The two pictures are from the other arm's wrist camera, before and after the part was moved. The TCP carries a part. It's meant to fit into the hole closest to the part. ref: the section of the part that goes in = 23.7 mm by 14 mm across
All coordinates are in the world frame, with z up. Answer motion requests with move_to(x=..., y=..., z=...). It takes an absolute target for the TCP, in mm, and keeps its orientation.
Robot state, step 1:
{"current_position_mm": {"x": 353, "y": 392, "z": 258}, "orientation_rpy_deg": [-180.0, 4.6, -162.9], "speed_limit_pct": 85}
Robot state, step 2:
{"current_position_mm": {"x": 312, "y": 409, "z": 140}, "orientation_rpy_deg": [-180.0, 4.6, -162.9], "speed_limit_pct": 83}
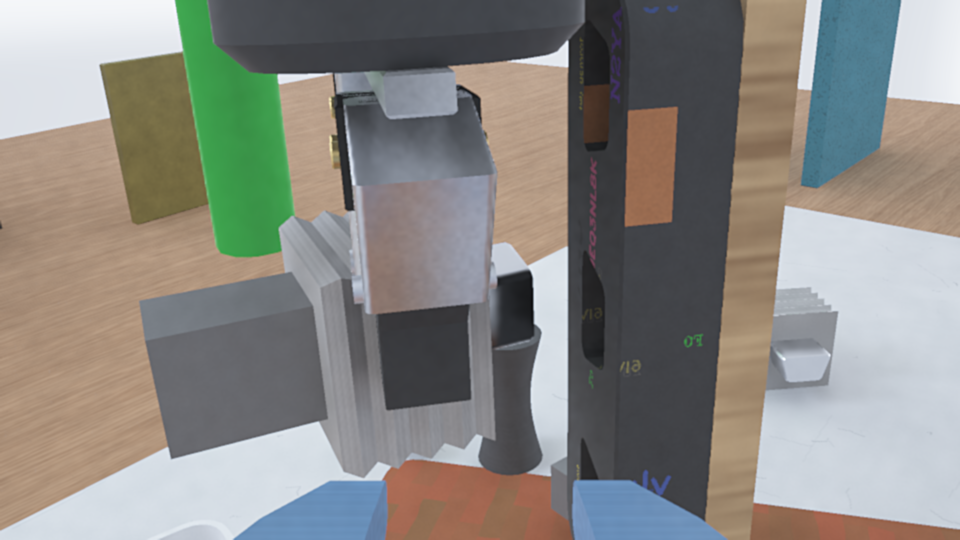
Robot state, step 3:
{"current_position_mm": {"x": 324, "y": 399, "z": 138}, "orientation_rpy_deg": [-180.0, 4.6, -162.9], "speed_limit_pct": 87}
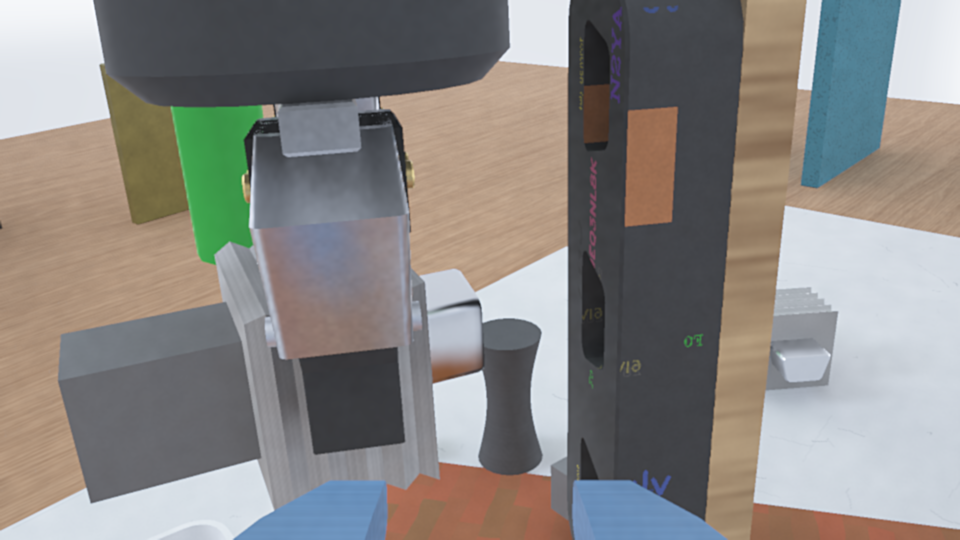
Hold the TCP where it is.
move_to(x=324, y=399, z=138)
